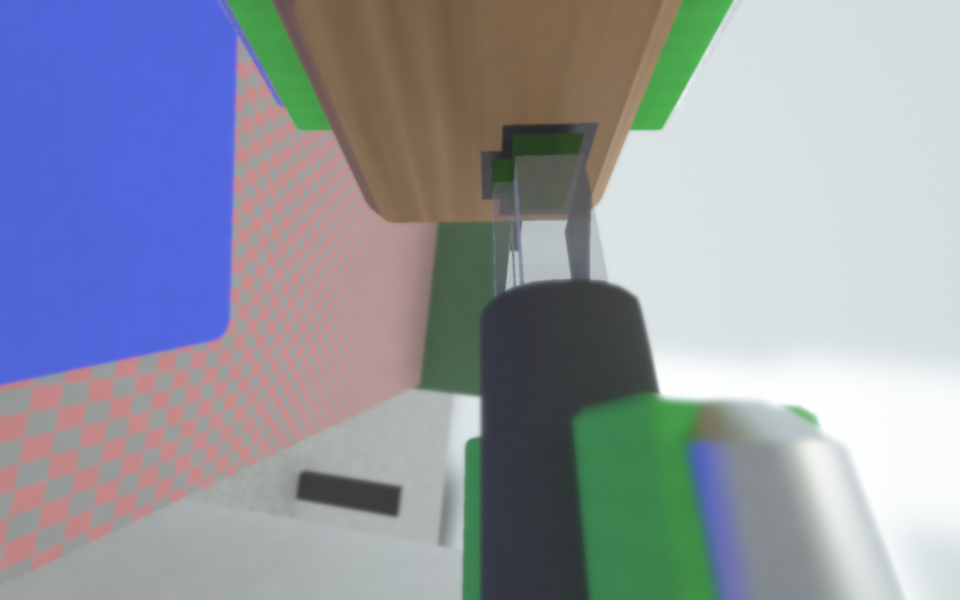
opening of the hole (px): [541, 176]
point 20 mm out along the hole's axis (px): [555, 343]
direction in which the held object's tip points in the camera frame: [0.00, -0.87, 0.49]
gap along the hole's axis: 3.0 mm
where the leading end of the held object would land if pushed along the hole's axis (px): [540, 175]
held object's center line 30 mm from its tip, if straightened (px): [568, 502]
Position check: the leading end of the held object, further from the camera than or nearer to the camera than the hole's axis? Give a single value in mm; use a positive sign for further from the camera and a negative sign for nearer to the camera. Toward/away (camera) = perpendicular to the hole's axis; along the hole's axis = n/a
-0.1
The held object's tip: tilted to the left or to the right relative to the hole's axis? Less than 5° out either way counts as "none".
none
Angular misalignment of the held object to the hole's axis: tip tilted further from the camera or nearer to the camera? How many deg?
further, 5°
